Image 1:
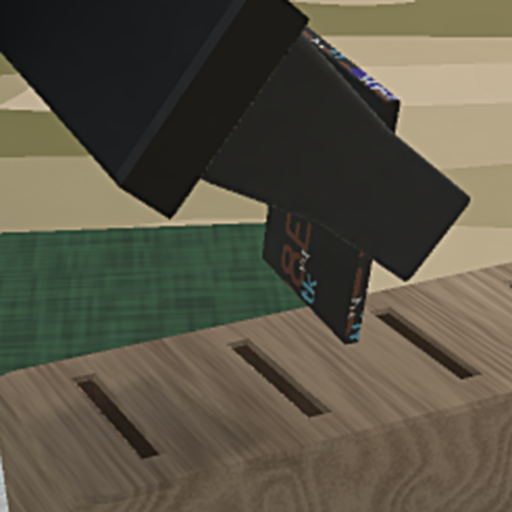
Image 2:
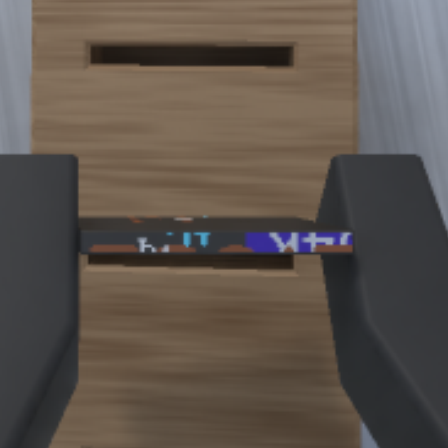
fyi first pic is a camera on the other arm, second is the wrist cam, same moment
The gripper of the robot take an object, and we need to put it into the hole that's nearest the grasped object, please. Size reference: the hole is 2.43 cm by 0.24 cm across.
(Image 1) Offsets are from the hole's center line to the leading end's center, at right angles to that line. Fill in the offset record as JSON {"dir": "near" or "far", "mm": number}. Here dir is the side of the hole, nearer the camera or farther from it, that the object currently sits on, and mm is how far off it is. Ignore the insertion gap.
{"dir": "far", "mm": 2.4}
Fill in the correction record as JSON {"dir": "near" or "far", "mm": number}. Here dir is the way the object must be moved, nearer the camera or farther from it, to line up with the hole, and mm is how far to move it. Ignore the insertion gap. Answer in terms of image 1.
{"dir": "near", "mm": 2.4}
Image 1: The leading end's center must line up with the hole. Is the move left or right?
Left
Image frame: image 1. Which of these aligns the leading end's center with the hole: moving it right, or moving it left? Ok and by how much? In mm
4.3 mm left
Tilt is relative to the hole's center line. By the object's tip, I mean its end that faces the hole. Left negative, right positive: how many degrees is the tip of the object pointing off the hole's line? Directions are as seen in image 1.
-7°
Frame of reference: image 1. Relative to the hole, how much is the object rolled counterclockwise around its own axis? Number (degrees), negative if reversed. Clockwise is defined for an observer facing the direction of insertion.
1
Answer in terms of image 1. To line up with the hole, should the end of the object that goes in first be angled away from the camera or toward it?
toward
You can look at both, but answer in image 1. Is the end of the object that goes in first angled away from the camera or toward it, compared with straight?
away
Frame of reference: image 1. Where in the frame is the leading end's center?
x=308, y=299
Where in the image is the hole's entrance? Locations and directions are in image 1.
x=276, y=376
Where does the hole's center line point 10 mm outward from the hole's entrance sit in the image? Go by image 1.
x=276, y=308
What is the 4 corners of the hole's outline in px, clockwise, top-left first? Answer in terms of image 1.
x=231, y=344, x=246, y=341, x=326, y=410, x=309, y=414
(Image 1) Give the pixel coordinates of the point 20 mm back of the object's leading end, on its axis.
x=329, y=157
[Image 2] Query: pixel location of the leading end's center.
x=184, y=225
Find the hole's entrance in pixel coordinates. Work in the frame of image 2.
x=189, y=258
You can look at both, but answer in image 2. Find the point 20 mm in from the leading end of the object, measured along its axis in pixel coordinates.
x=203, y=235
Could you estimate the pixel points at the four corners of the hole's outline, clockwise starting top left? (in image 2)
x=87, y=245, x=293, y=250, x=293, y=271, x=87, y=265
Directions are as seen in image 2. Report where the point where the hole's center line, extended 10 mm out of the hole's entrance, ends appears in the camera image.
x=185, y=270
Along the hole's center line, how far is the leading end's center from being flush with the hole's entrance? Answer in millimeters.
10.2 mm
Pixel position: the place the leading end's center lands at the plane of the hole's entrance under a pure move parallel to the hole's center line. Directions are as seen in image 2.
x=188, y=216
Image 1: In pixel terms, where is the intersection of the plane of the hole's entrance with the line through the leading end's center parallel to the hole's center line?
x=307, y=368
